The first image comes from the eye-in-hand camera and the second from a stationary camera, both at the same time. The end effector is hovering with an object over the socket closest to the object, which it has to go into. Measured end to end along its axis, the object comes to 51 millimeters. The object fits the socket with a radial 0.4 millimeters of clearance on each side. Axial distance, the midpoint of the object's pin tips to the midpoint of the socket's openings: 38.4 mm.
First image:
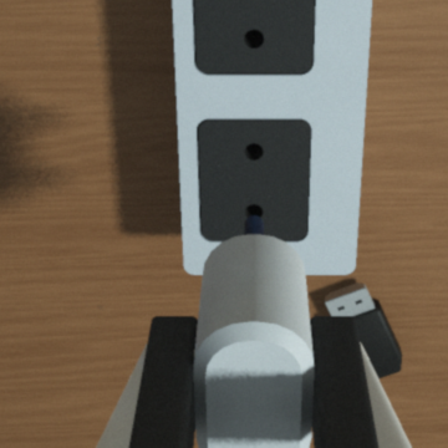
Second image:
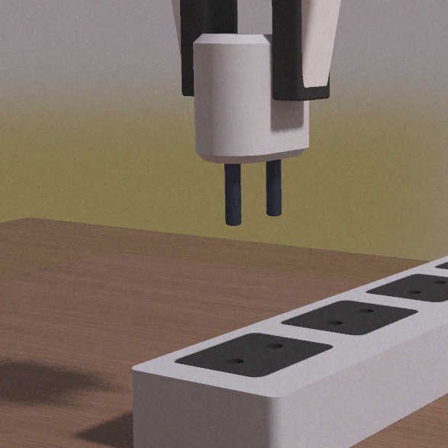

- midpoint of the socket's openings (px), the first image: (254, 182)
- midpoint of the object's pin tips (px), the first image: (254, 257)
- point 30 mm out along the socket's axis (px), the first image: (254, 239)
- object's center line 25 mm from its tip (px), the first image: (253, 322)
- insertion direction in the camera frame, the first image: [0.00, -0.43, 0.90]
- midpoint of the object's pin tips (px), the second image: (254, 220)
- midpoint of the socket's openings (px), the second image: (255, 353)
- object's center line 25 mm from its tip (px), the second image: (253, 130)
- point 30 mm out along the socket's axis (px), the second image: (253, 249)
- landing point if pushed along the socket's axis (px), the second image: (255, 353)
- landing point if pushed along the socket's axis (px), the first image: (253, 181)
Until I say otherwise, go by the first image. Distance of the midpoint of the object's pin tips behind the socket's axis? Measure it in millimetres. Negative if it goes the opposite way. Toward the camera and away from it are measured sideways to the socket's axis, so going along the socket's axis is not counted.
-0.3
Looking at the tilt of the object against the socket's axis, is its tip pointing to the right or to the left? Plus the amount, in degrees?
0°
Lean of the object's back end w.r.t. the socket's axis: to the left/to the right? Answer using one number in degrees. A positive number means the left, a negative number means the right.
0
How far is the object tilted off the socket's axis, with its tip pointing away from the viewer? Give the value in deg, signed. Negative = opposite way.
0
